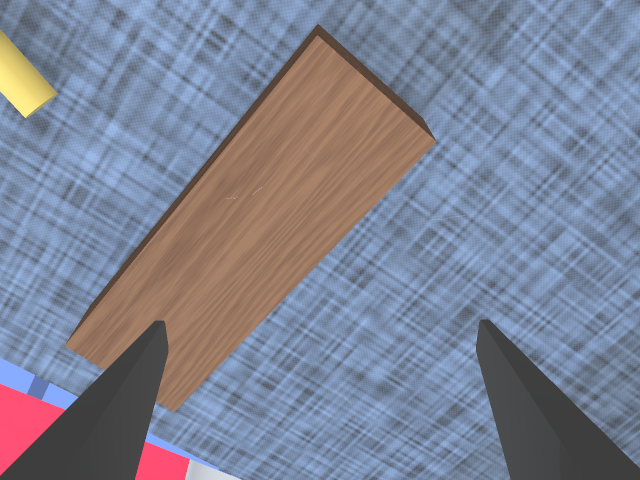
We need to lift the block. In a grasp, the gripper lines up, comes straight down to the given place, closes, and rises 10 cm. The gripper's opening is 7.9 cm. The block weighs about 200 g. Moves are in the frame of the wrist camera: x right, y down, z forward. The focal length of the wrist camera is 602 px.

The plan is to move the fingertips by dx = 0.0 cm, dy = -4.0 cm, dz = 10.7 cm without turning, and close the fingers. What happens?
A finger hits the block on the way in.

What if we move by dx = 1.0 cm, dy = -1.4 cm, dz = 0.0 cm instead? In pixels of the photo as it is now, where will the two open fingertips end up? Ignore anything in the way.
(207, 278) and (518, 277)

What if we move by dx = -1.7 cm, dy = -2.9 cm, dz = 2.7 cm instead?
(132, 225) and (396, 224)
